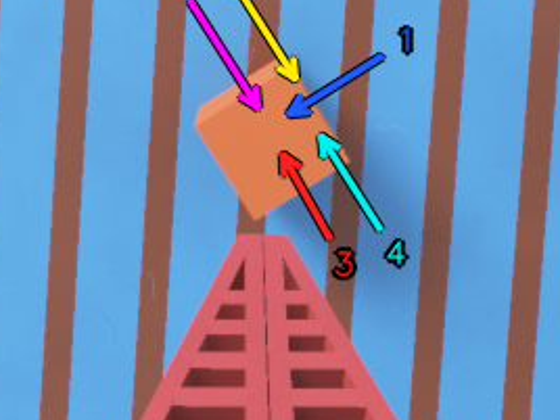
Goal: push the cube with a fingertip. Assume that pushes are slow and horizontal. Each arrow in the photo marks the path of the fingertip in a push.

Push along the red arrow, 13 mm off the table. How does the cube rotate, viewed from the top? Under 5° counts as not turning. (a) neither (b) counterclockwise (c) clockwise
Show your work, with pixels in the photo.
The push goes from (329, 238) to (283, 155).
In the photo, it goes mostly up.
The center of mass is at (270, 133).
The push's line passes through the center of mass.
Pushing up, through the center of mass, slides it with almost no turn.
Answer: a
